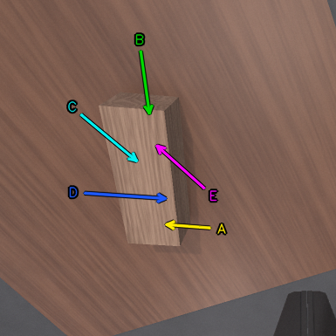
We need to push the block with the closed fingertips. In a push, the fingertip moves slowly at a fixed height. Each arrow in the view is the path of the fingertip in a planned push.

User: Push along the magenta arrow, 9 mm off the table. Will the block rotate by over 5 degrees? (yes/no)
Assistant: yes
